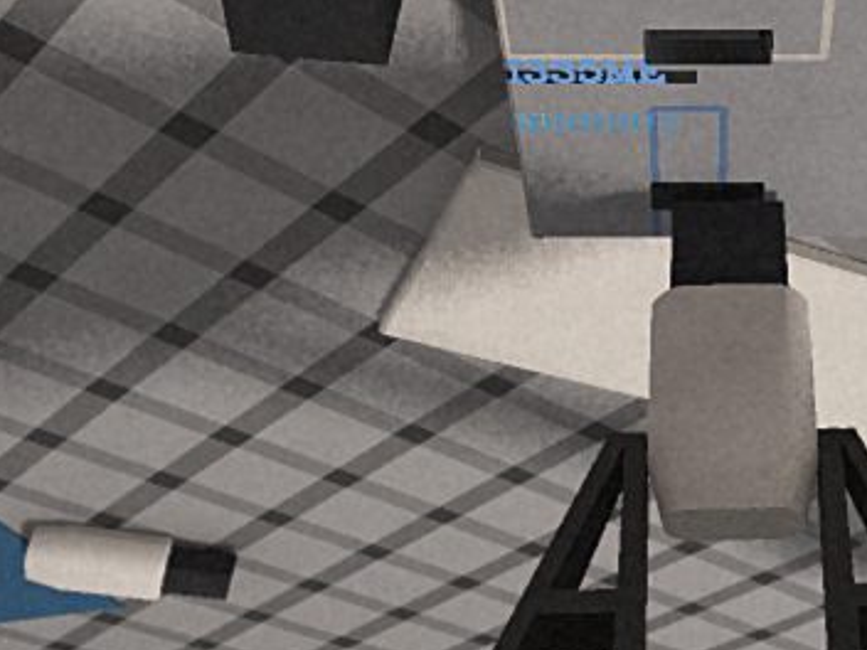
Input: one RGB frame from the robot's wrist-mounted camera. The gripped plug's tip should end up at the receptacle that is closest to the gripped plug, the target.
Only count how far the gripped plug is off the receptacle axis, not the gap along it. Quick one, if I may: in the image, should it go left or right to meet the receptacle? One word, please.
left

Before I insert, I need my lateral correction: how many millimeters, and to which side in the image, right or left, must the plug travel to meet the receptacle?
2 mm, left

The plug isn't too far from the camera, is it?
Yes, it is.

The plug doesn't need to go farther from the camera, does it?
No, it doesn't.
